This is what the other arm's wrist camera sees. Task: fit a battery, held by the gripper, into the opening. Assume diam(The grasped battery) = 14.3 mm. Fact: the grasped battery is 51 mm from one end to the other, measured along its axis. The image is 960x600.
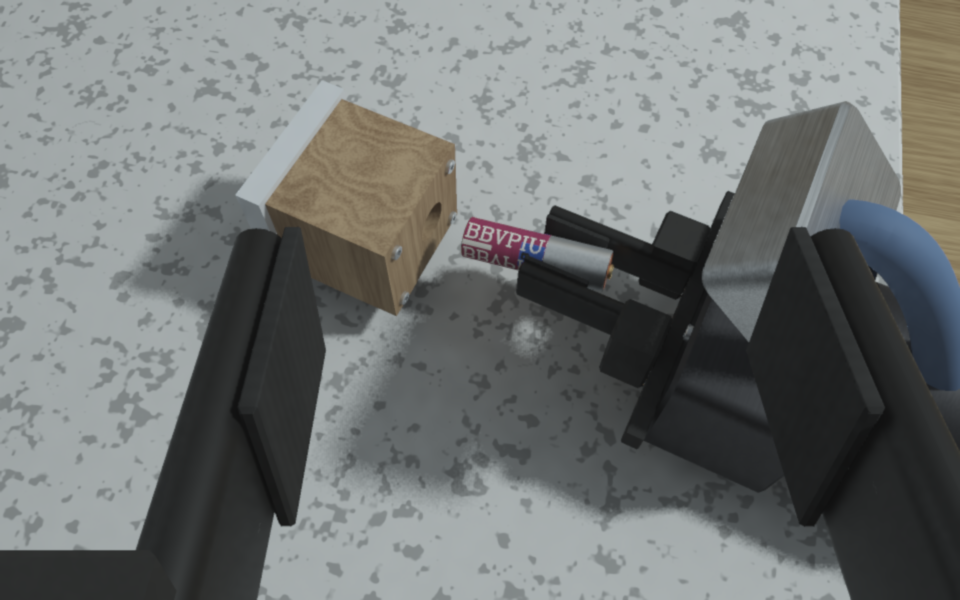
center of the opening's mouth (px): (431, 222)
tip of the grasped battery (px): (466, 236)
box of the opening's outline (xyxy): [421, 202, 441, 241]
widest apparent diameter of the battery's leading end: 41 px
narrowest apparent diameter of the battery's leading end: 9 px
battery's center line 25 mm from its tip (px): (536, 253)
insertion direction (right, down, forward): [-0.90, -0.39, 0.19]
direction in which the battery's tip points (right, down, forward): [-0.95, -0.25, 0.18]
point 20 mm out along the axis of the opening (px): (483, 243)
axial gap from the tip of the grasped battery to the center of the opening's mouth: 13.4 mm
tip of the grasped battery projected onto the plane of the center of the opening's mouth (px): (432, 222)
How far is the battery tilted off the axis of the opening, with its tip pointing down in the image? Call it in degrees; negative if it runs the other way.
9
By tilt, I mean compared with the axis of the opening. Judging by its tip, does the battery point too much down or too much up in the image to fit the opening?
down
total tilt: 9°
